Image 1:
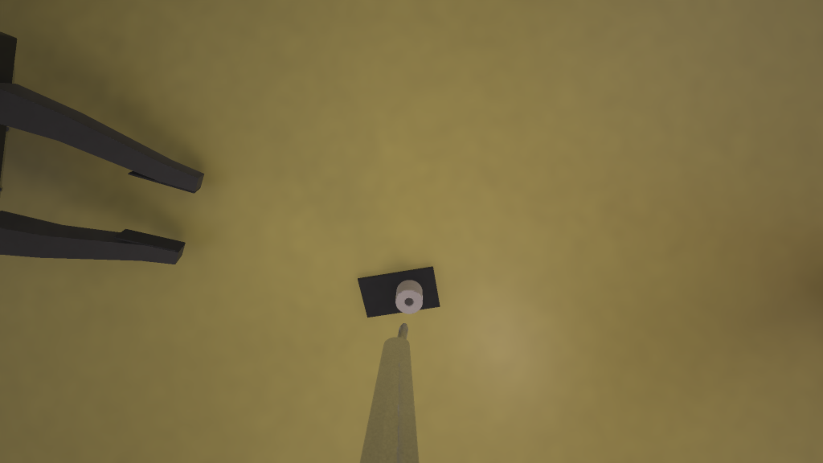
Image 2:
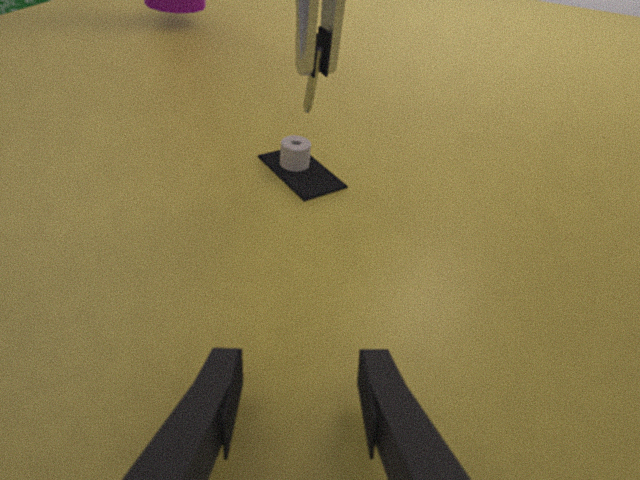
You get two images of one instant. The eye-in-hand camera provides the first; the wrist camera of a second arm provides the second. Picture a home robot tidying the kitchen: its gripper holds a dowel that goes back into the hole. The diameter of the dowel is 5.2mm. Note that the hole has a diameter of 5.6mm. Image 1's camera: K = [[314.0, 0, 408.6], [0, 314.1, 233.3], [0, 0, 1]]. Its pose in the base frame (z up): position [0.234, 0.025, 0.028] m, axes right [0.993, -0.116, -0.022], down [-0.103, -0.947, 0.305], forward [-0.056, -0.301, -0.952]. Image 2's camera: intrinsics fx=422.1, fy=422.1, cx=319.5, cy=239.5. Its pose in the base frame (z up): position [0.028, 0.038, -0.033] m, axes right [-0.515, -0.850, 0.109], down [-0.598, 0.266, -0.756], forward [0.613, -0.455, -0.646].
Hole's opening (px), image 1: (409, 302)
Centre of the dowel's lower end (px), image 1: (404, 325)
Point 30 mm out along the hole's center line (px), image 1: (407, 330)
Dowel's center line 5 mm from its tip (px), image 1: (403, 330)
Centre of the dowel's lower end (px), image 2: (306, 111)
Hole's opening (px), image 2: (296, 142)
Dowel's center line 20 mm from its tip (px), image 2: (313, 76)
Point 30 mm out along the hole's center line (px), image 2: (300, 91)
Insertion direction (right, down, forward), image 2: [-0.11, 0.76, 0.65]
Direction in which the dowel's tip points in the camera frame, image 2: [-0.19, 0.70, 0.69]
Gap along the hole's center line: 19 mm
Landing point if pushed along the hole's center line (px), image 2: (303, 143)
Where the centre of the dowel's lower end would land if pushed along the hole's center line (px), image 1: (405, 307)

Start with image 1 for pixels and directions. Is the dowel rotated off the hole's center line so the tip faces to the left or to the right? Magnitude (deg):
5° right

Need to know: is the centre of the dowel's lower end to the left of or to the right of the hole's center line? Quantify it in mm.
2 mm left

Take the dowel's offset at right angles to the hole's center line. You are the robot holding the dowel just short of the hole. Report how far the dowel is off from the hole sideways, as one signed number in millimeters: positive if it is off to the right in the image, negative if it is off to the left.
-2 mm

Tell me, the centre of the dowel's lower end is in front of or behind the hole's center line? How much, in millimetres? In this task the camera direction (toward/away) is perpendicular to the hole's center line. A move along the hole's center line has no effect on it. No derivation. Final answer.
4 mm behind

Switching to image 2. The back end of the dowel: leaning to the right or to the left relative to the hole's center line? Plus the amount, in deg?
4° right

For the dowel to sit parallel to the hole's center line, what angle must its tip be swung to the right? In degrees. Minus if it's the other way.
4
